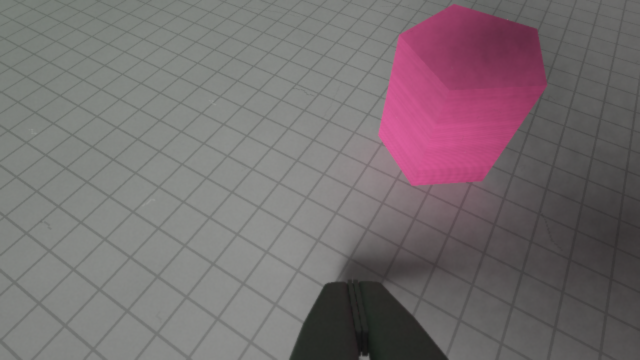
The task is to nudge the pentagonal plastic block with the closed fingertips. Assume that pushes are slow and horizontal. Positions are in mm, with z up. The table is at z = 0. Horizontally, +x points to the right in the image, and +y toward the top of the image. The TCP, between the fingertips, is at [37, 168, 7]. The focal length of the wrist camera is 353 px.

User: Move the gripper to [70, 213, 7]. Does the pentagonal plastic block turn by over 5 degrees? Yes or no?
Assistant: No
